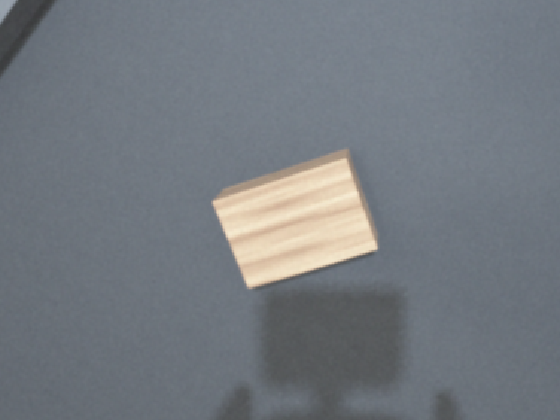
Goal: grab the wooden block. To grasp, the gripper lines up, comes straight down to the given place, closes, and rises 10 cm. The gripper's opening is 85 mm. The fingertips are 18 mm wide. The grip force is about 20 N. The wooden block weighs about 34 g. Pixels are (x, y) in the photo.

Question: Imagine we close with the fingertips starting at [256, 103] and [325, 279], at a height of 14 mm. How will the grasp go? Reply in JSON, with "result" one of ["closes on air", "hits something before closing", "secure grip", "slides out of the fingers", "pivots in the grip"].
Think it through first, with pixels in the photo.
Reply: Way in: clear.
The fingers overlap it by 8 mm from their tips.
Width at the pads: 42 mm
Once gripped, the pads press on it head-on.
Weight: about 34 g
Center of mass: [298, 218], 2 mm horizontally from the middle of where it's gripped
The pads can hold that.
Answer: {"result": "secure grip"}
